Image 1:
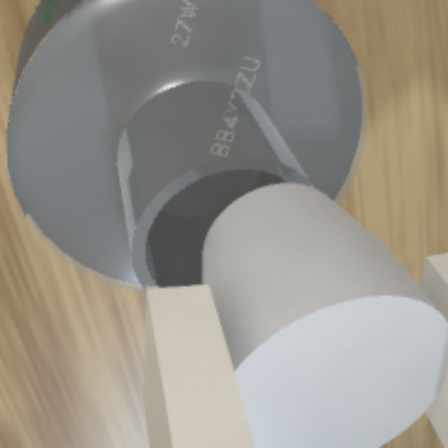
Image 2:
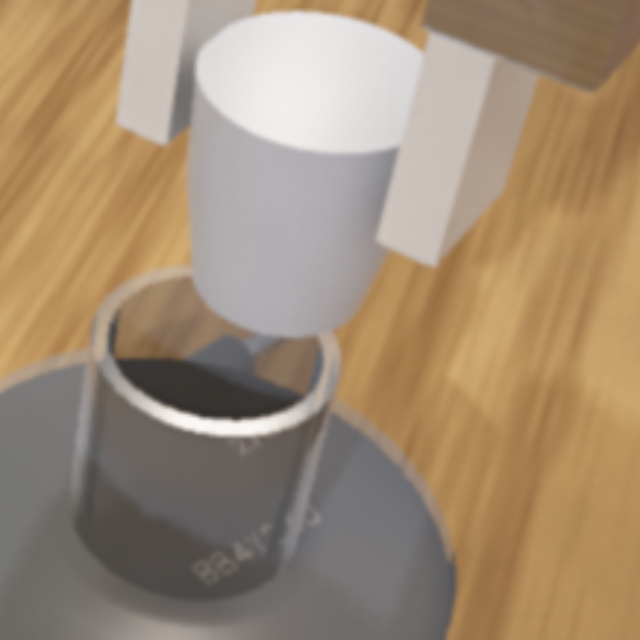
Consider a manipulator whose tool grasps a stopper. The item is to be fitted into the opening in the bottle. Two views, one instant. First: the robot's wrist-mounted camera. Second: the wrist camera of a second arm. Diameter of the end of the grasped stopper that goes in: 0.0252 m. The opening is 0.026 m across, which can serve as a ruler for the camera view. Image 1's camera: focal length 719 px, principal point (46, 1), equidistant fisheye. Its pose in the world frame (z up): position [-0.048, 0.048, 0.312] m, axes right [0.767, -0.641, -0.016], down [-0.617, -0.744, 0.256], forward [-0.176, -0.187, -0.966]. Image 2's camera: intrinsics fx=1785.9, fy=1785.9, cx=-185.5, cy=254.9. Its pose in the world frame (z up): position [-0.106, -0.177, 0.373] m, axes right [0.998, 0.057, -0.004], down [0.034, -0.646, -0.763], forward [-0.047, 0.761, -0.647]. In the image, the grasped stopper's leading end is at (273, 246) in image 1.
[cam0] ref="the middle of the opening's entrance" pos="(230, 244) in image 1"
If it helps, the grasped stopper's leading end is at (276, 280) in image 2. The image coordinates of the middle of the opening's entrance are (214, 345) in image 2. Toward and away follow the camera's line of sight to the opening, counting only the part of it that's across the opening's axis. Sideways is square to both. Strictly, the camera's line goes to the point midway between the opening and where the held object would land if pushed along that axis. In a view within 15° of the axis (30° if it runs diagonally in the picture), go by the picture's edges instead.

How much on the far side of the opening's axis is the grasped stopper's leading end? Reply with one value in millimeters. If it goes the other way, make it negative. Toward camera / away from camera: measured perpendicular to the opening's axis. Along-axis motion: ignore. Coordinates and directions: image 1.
-3.5
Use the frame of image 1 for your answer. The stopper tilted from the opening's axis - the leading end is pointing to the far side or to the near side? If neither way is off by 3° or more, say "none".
none
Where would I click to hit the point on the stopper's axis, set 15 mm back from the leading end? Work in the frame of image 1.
(304, 313)
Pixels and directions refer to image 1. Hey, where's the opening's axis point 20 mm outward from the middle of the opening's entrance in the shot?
(262, 329)
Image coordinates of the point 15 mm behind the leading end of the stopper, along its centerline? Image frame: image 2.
(298, 180)
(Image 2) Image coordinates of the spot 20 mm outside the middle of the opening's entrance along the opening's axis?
(239, 218)
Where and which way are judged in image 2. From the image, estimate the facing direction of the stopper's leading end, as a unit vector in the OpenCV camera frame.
[0.00, 0.76, 0.65]
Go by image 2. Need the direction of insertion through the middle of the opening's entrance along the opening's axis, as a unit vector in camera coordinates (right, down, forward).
[0.00, 0.76, 0.65]
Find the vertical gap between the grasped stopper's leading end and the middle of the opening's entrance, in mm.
9.1
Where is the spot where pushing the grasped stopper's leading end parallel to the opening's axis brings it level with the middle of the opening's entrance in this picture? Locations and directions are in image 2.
(264, 336)
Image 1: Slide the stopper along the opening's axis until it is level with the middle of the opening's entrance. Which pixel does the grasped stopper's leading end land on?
(258, 212)
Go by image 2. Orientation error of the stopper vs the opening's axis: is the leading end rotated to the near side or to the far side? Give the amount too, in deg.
0°
